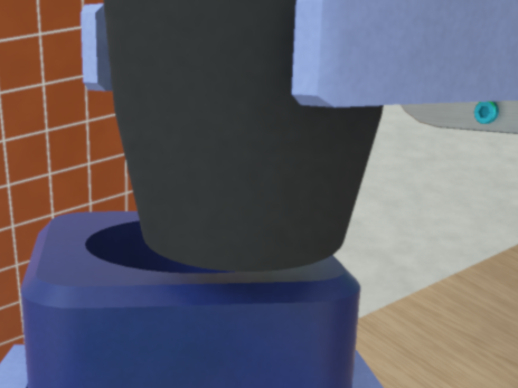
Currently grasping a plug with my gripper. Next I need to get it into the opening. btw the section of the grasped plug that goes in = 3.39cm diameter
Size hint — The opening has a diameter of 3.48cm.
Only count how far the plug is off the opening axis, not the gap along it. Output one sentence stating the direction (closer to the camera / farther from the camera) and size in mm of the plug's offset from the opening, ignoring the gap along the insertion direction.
The plug is 15.1 mm closer to the camera.
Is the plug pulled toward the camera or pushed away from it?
pulled
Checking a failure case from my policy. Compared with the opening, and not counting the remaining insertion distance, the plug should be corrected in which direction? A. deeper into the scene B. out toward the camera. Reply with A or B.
A
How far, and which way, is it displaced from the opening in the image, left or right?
6.9 mm right
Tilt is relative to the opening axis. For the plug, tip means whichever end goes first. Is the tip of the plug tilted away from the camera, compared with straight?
Yes
